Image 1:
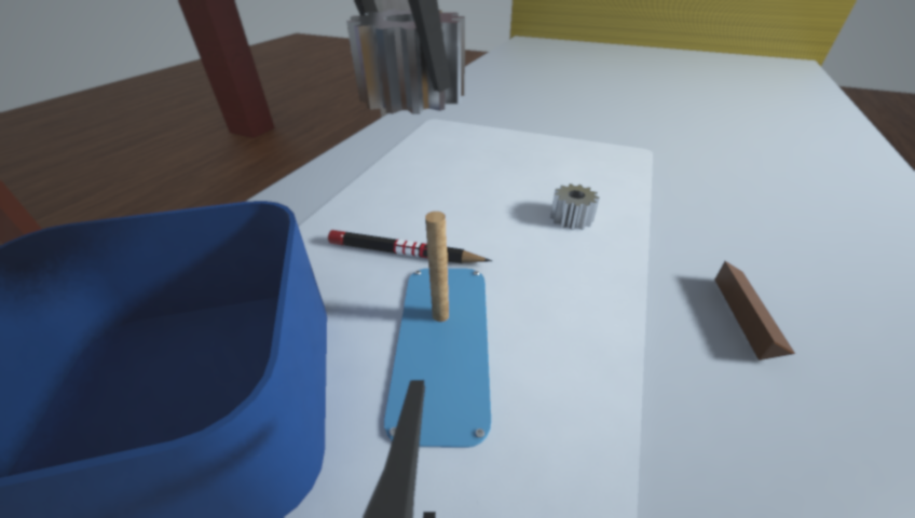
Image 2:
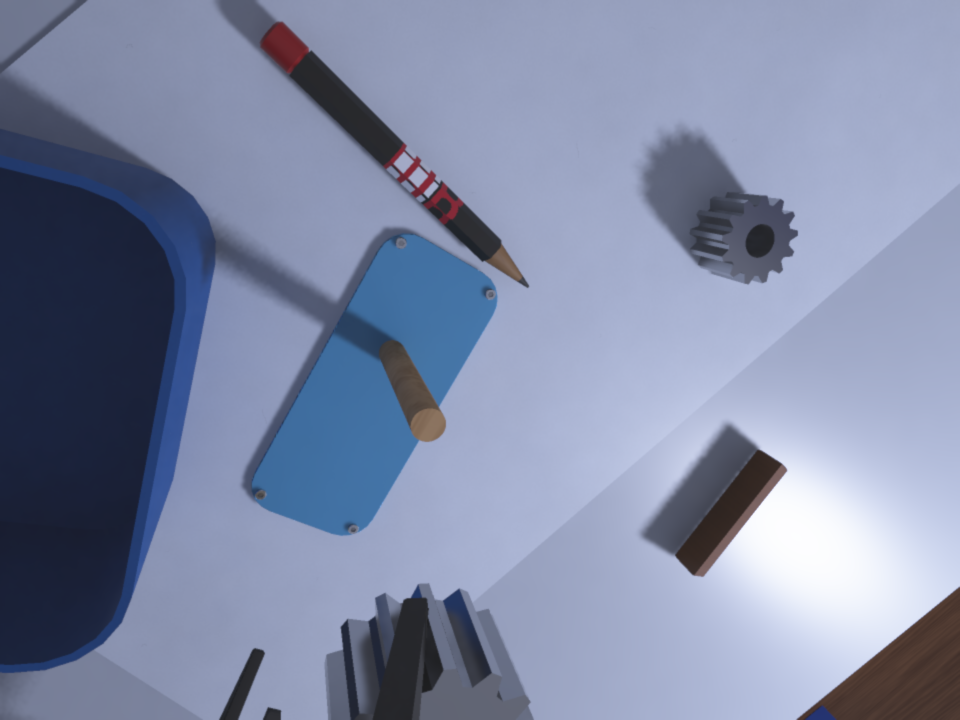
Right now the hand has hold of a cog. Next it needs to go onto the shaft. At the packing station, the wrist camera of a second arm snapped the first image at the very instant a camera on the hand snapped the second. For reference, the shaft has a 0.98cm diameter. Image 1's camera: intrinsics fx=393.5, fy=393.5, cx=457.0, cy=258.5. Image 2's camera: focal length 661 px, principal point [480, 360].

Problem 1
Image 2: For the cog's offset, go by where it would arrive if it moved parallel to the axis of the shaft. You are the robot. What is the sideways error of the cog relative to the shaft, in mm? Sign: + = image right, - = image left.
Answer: -20.2 mm

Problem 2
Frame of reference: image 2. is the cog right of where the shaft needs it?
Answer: no

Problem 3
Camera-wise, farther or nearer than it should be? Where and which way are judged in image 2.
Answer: Farther
